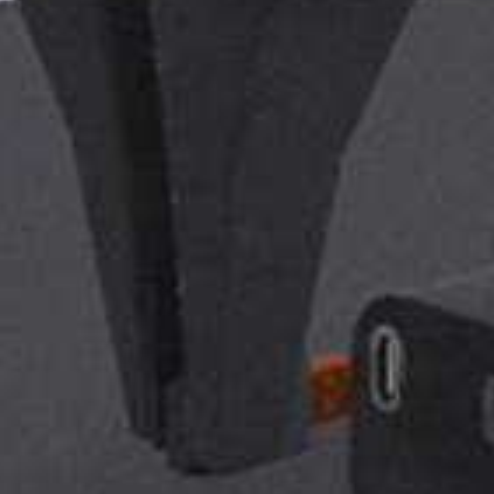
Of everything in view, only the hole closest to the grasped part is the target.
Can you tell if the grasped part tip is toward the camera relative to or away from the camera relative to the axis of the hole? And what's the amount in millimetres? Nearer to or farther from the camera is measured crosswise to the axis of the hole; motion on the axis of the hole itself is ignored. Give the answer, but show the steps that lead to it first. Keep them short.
Leading end at (343, 384), hole at (386, 368)
Gap along the axis ≈ 6.7 mm
Pushed straight in, it lands at (381, 372)
Its miss has a component of 5.1 px away from the camera
Scale that way ≈ 5.19 px/mm
Offset = 5.1 / 5.19 = 1.0 mm
Answer: away, 1.0 mm
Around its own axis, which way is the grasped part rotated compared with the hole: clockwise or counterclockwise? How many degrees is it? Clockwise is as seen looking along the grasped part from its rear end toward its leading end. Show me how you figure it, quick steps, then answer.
Across its leading end, its midline runs from (342, 415) to (343, 353)
Matched to the hole, that would run from (342, 415) to (343, 353)
So it's rolled about 0°
Answer: 0 degrees
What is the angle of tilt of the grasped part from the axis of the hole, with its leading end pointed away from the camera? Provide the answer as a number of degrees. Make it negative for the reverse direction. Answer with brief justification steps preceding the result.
Leading end at (343, 384)
20 mm back along its center line: (211, 421)
If it were straight, that would be at (216, 421)
The difference has a component of 5.4 px away from the camera
At about 4.91 px/mm, that's 5.4 / 4.91 = 1.1 mm
Its rear end leans asin(1.1 / 20) = 3° that way, so its leading end points toward the camera
Answer: -3
